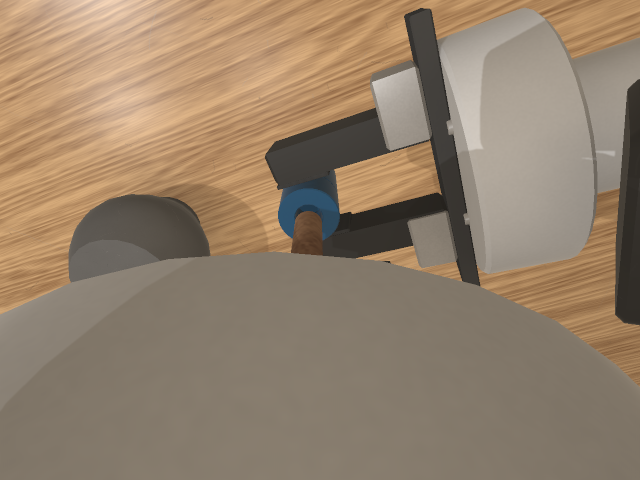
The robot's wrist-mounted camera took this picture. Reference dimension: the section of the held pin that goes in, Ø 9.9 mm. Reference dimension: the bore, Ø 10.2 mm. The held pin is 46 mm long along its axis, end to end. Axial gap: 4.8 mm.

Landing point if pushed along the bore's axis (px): (308, 217)
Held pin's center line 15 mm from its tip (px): (307, 242)
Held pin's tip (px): (308, 223)
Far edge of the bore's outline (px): (308, 229)
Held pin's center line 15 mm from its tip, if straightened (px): (307, 245)

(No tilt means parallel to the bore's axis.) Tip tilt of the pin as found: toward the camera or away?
As found, the tip is tilted 5° away from the camera.
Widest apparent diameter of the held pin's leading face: 27 px
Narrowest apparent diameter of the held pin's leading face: 24 px
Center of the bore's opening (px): (308, 217)
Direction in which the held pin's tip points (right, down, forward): [-0.01, -0.46, 0.89]
